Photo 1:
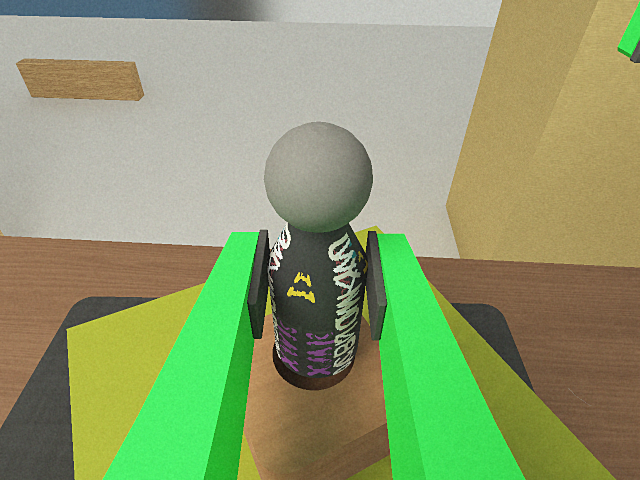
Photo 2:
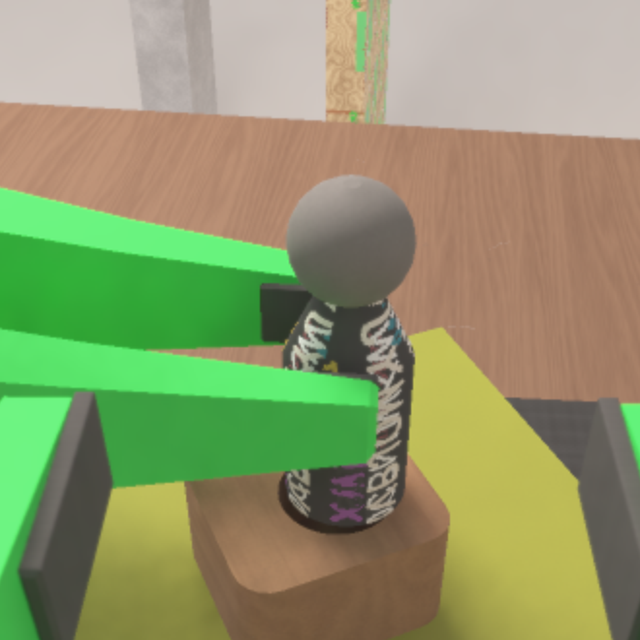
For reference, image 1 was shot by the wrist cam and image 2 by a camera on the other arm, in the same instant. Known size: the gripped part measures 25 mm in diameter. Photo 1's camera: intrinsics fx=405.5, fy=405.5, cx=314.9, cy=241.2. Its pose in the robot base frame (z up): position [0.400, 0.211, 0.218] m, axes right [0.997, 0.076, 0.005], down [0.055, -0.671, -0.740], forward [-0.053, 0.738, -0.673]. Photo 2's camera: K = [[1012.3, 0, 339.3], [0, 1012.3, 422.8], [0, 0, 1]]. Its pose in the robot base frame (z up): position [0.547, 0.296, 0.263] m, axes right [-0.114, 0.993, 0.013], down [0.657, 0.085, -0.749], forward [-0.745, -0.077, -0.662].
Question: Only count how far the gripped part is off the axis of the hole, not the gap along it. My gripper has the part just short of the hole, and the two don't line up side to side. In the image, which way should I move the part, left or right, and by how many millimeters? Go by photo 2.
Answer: Left, 1.8 mm
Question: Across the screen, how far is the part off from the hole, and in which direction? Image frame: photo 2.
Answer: 1.8 mm to the right
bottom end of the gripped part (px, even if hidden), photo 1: [316, 341]
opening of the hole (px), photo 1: [313, 351]
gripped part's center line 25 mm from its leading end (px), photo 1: [317, 286]
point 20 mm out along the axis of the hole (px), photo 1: [313, 310]
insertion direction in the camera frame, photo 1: [0.00, 0.74, 0.67]
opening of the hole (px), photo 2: [337, 490]
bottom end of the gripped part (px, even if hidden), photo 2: [345, 484]
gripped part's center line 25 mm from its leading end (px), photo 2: [347, 392]
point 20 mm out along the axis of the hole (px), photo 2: [338, 420]
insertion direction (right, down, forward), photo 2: [-0.01, 0.75, 0.66]
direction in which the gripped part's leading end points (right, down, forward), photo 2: [-0.01, 0.75, 0.66]
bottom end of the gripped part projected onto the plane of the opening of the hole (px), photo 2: [345, 493]
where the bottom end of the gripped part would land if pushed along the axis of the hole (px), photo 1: [316, 346]
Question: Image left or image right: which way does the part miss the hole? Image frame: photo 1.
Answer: Image right
